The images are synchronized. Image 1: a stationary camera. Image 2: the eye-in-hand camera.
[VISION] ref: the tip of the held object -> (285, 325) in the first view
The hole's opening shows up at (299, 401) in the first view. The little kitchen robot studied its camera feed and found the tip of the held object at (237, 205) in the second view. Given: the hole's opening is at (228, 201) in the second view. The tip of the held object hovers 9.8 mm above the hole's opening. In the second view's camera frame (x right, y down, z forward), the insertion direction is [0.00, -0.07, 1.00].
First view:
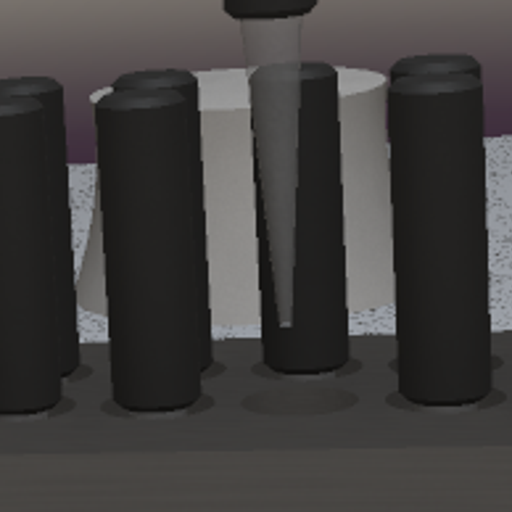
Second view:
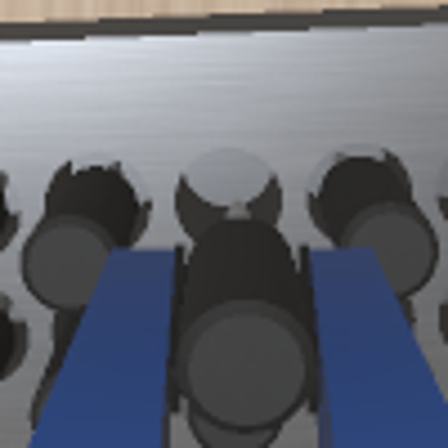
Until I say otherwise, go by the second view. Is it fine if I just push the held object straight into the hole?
Yes. It's lined up and straight, so slide it straight in.
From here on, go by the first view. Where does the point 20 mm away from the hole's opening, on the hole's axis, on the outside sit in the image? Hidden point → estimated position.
(291, 240)
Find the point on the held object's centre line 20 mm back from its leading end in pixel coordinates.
(277, 162)
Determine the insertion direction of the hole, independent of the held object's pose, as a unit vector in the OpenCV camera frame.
[0.09, 0.98, 0.20]
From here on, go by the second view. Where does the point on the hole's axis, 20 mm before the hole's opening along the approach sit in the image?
(229, 229)
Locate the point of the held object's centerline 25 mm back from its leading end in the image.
(239, 243)
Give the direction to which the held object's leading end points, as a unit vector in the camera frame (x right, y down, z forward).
[0.00, -0.07, 1.00]
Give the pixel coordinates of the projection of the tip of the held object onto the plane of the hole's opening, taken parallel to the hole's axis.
(237, 192)
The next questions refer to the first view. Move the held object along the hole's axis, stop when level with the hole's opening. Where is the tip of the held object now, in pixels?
(289, 403)
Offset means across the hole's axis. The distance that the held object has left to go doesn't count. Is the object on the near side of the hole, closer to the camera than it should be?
Yes
